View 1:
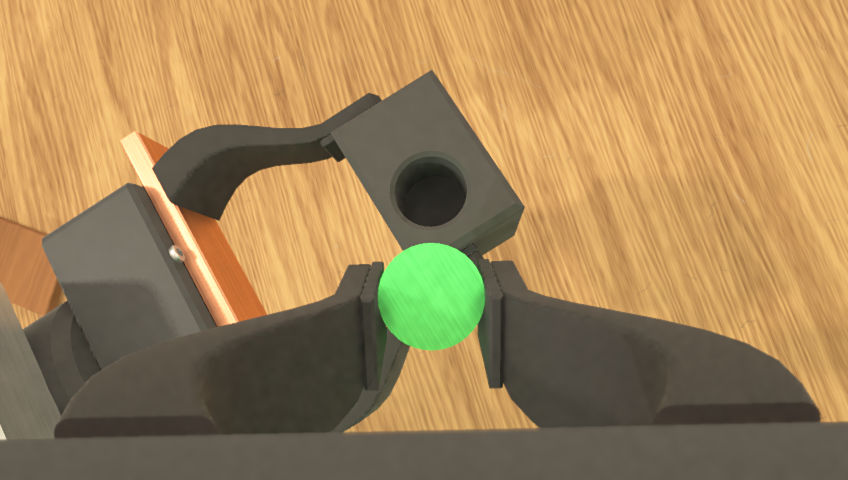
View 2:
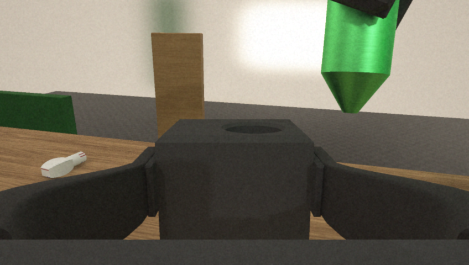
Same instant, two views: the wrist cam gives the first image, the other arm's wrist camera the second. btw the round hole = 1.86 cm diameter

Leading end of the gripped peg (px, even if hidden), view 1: (431, 304)
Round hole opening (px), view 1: (430, 190)
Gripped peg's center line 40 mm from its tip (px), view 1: (431, 296)
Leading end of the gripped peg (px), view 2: (349, 112)
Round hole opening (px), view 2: (253, 127)
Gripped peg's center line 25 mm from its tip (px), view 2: (360, 18)
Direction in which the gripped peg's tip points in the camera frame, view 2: [-0.06, 0.99, 0.14]
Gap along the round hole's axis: 6.7 mm
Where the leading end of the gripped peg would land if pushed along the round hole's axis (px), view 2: (348, 136)
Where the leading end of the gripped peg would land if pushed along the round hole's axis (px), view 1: (433, 306)

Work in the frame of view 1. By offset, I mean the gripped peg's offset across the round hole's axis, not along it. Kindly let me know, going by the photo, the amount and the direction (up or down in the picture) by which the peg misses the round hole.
Down, 29.4 mm

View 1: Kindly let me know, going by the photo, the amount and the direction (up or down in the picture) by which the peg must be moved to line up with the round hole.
Up, 29.4 mm

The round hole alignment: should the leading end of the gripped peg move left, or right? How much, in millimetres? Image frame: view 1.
Left, 0.8 mm

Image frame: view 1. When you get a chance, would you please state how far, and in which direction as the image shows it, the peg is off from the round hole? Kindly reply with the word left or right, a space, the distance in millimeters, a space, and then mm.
right 0.8 mm

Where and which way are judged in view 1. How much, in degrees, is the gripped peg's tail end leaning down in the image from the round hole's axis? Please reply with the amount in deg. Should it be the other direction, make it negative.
1

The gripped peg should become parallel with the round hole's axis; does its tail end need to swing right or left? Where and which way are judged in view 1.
Left
